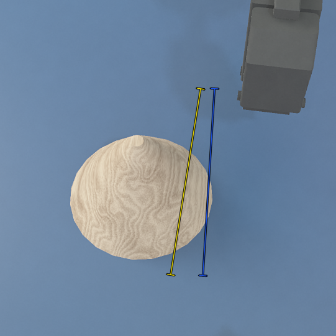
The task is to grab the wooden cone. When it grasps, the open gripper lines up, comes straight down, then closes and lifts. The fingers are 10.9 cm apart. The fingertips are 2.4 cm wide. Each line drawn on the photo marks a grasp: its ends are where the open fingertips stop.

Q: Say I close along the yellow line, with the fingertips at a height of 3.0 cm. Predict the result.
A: It slips out as the fingers close.
